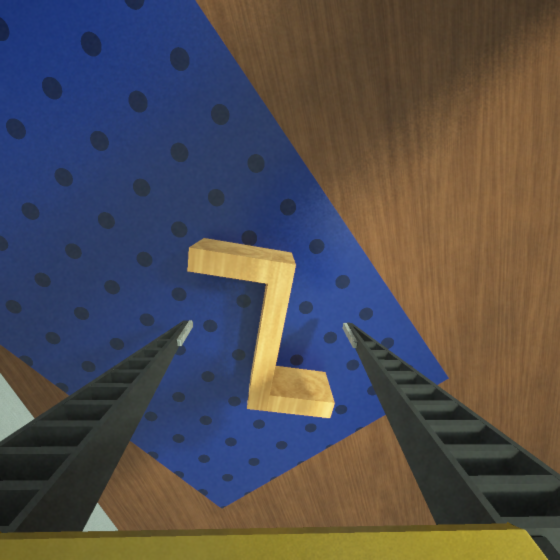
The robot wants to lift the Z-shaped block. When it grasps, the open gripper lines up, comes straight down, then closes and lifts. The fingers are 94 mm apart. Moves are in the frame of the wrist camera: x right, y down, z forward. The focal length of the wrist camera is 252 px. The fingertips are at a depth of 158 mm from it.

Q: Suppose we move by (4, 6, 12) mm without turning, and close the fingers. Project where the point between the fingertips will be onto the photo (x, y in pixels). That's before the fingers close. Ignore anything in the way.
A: (274, 329)

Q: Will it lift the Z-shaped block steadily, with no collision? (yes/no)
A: yes

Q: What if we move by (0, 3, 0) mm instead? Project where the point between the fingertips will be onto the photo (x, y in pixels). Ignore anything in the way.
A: (268, 328)

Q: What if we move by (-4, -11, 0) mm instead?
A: (262, 306)

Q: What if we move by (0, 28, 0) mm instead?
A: (268, 368)
